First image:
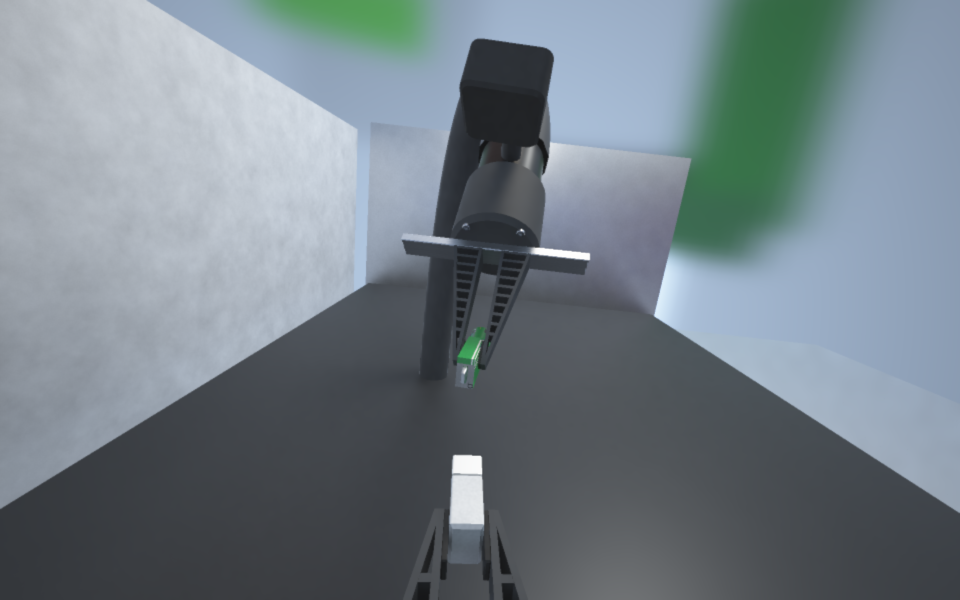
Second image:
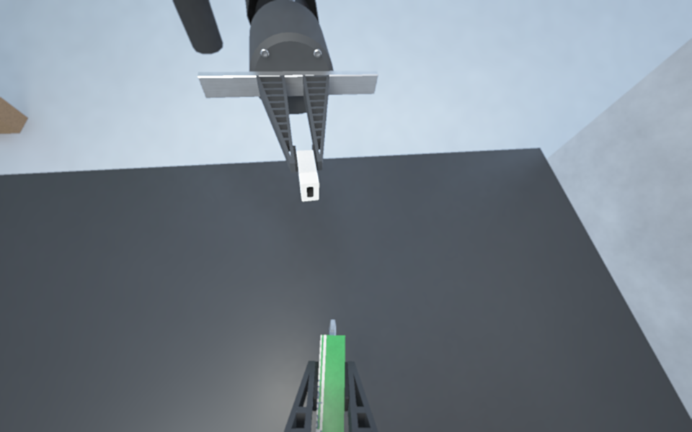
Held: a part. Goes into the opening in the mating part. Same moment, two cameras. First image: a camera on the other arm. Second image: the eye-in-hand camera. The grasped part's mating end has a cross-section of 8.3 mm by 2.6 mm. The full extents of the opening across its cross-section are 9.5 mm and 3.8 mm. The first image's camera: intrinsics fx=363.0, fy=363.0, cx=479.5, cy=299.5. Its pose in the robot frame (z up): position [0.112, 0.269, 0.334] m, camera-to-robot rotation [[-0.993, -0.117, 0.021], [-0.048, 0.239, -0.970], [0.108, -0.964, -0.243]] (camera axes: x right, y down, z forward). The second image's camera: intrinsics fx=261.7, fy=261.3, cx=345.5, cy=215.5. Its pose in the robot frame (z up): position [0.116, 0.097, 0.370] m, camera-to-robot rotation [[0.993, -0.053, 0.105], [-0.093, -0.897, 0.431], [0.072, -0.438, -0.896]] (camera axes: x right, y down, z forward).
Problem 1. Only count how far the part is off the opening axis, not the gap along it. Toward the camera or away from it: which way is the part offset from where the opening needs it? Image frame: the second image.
Away
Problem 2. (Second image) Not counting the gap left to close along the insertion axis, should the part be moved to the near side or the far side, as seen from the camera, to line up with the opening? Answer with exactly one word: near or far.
near
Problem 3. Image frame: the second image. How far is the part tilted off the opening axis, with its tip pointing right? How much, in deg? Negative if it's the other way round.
12
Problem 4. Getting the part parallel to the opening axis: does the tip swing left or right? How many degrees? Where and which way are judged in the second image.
Left, 12 deg
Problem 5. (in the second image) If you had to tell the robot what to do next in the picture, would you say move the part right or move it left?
I'd say move it left.
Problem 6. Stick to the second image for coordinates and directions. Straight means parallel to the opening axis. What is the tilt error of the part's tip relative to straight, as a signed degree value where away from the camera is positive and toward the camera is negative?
-6°
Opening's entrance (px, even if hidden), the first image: [466, 473]
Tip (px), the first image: [462, 378]
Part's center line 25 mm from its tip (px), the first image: [471, 358]
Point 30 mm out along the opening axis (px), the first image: [466, 413]
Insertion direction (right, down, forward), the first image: [0.03, 0.35, -0.94]
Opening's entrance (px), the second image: [310, 192]
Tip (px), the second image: [332, 320]
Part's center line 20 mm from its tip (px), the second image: [330, 376]
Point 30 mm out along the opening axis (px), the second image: [317, 243]
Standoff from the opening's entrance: 63.7 mm
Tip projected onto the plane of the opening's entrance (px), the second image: [313, 198]
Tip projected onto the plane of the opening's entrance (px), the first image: [459, 486]
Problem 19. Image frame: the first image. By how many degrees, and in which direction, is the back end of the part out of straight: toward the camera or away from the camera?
7°, away from the camera
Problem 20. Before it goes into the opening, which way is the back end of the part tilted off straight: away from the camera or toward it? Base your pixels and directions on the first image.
The back end is tilted 7° away from the camera.
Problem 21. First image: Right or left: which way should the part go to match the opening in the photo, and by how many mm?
Right, 2.0 mm
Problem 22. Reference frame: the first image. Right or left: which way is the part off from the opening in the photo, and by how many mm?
Left, 2.0 mm
